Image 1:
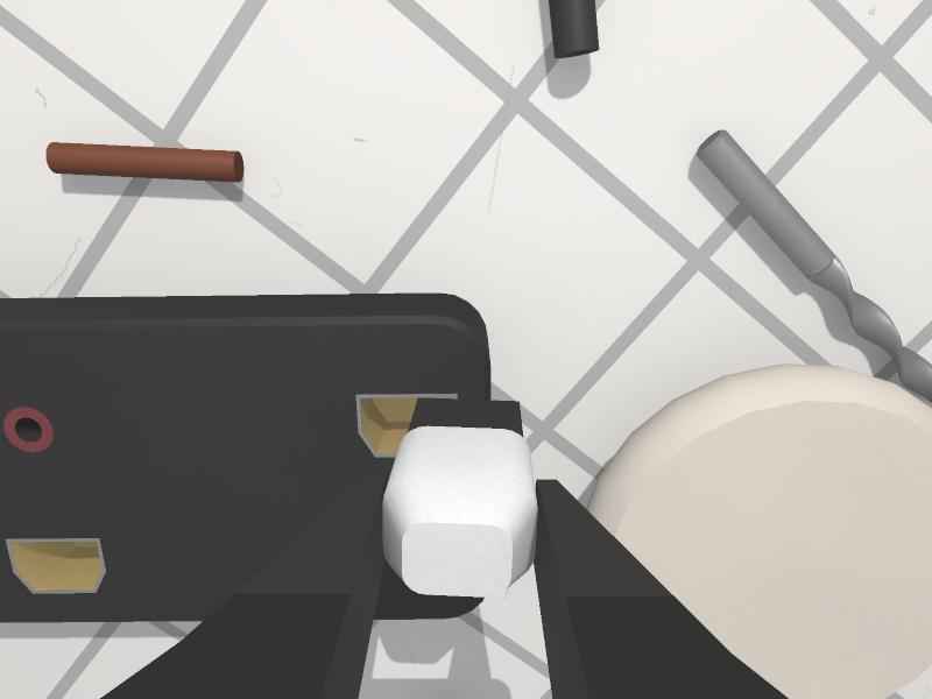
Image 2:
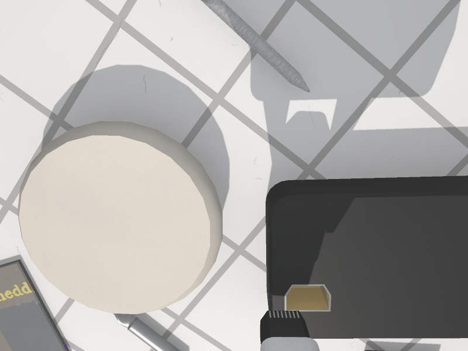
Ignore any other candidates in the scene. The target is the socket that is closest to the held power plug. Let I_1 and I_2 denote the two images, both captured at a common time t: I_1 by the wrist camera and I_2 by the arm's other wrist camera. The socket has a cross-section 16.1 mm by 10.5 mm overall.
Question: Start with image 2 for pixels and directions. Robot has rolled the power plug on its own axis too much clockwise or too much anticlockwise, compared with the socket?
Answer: clockwise
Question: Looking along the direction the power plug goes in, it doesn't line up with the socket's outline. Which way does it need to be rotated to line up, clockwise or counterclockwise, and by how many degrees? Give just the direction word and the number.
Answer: counterclockwise 2
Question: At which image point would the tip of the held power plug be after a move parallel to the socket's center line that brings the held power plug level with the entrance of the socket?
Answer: (279, 305)
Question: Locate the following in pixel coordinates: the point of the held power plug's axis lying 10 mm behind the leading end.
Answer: (286, 343)
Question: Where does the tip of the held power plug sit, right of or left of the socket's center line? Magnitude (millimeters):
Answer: left, 10.9 mm
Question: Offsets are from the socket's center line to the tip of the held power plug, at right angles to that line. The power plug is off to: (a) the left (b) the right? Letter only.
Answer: a
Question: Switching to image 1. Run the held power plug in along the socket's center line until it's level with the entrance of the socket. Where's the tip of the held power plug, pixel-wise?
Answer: (467, 407)
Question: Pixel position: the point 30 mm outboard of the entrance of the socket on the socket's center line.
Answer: (387, 516)
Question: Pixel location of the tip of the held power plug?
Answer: (467, 428)
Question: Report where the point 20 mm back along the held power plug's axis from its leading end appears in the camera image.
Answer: (462, 491)
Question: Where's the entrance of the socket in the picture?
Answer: (407, 425)
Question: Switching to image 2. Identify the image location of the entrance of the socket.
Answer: (307, 298)
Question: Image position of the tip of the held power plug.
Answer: (282, 322)
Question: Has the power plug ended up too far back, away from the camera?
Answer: Yes
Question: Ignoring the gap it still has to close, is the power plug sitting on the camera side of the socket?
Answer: No
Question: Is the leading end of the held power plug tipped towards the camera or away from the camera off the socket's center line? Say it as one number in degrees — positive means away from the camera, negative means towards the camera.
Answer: 0
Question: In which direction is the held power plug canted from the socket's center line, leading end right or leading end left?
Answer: left
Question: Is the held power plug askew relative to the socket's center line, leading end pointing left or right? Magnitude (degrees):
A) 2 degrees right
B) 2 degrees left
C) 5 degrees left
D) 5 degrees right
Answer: B
